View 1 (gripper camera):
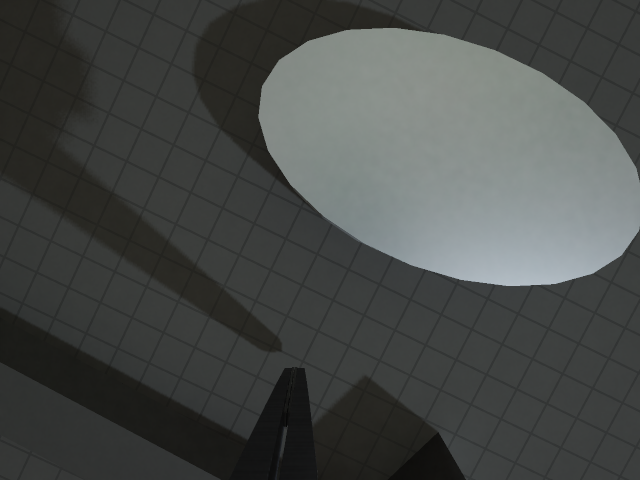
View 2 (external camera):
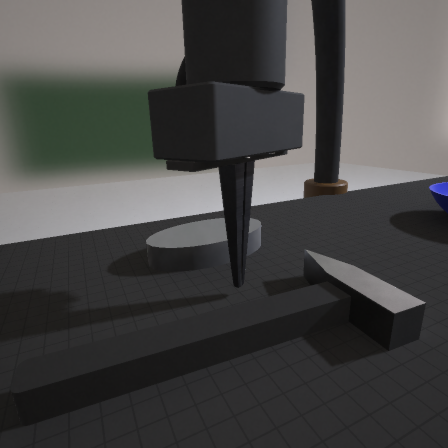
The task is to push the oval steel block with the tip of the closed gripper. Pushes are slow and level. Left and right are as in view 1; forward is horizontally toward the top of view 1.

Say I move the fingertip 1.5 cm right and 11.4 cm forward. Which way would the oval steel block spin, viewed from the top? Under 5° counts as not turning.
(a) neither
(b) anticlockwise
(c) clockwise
c

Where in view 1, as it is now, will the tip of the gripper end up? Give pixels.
(330, 96)
